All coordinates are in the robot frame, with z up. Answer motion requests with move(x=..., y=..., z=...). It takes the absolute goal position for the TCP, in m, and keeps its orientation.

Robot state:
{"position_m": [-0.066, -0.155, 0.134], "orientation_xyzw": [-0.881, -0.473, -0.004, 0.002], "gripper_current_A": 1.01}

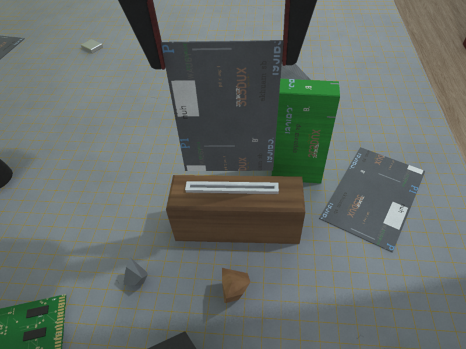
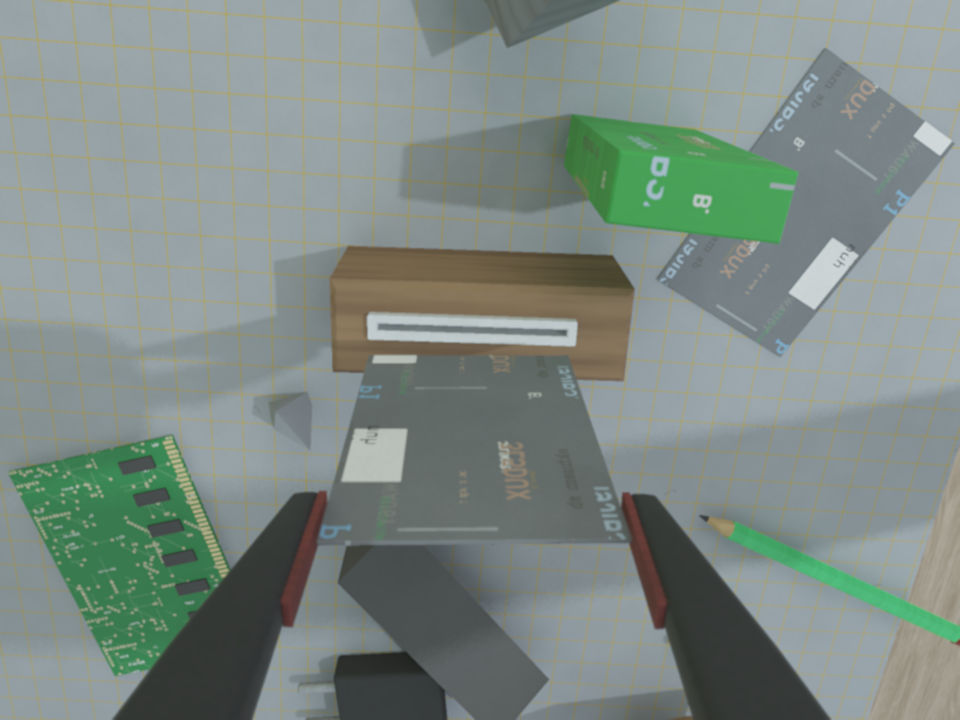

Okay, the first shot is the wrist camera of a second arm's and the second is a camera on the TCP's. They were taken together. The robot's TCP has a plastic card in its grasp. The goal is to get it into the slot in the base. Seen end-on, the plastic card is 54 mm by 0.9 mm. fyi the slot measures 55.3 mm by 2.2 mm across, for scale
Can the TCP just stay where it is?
move(x=-0.066, y=-0.155, z=0.134)
